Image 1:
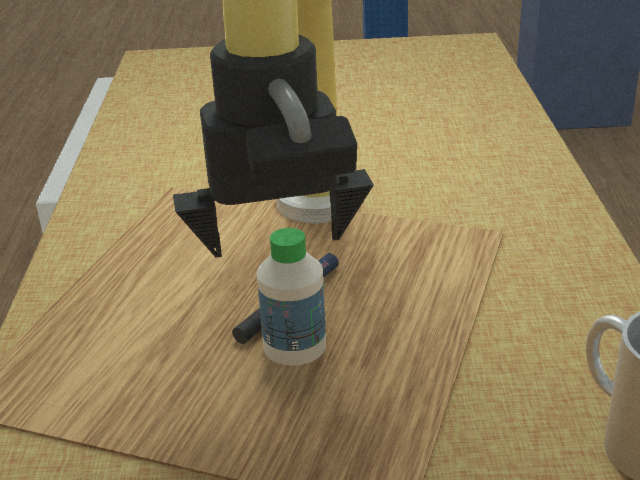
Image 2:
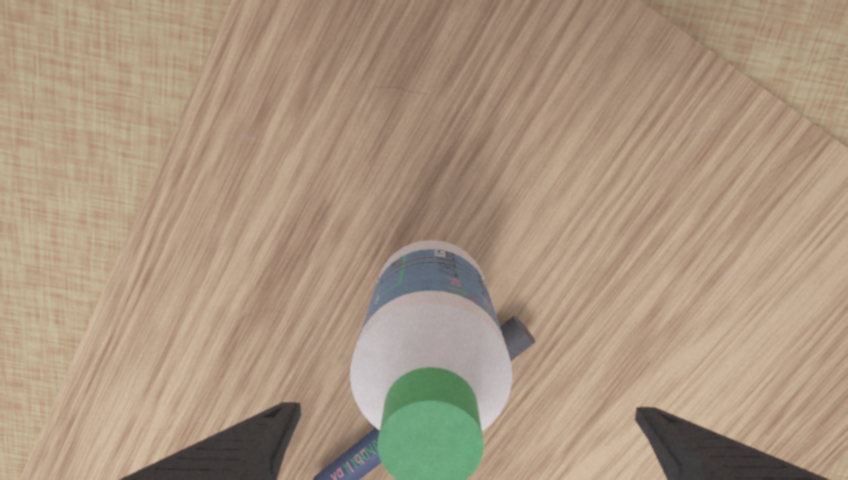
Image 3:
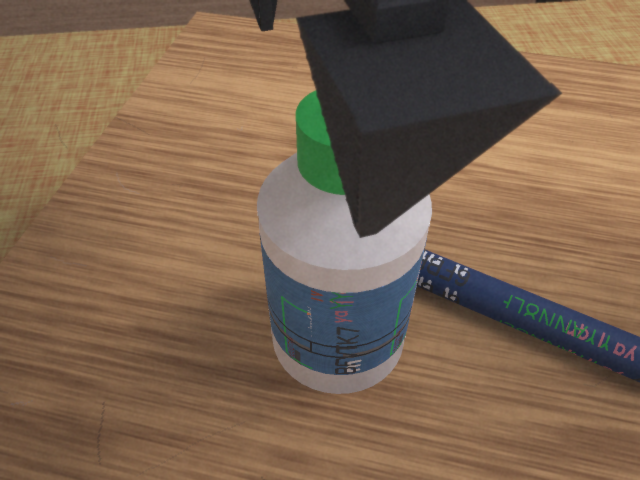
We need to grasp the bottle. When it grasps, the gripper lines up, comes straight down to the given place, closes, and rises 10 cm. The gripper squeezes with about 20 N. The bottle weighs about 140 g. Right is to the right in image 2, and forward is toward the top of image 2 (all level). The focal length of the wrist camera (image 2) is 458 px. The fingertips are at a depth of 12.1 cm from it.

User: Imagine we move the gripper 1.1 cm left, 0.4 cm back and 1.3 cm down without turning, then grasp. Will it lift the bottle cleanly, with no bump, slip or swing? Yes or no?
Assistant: Yes
